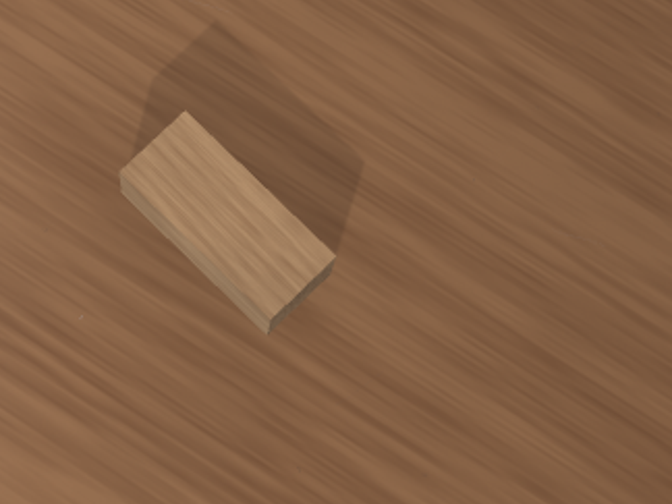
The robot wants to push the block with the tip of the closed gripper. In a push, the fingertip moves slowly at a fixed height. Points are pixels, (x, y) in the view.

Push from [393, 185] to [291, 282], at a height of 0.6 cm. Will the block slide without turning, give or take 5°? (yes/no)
no
